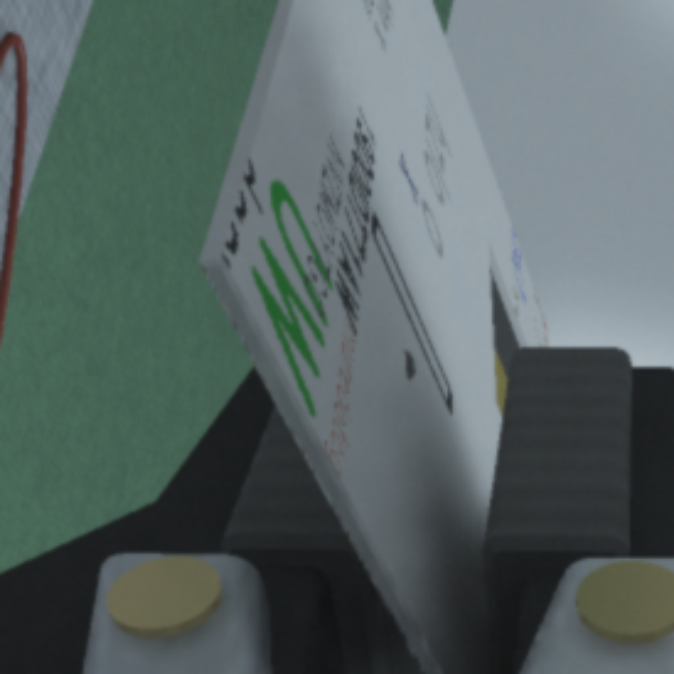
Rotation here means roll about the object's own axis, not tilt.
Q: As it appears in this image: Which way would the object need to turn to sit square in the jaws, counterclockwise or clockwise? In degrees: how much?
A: Clockwise, 15 degrees
